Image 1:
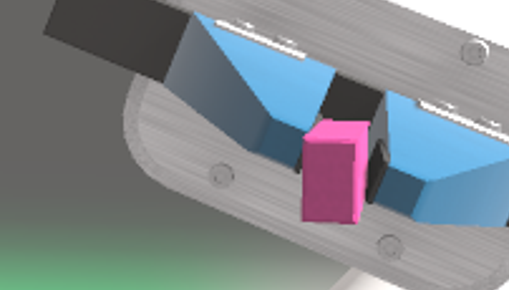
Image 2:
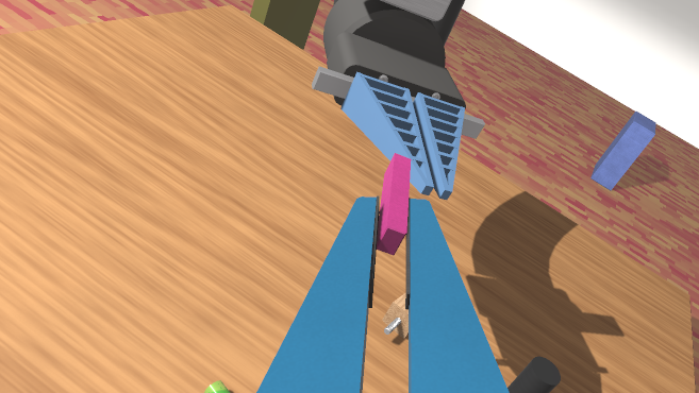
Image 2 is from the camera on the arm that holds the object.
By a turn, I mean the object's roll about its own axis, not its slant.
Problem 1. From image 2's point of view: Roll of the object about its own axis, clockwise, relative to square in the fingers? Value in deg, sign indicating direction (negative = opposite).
+21
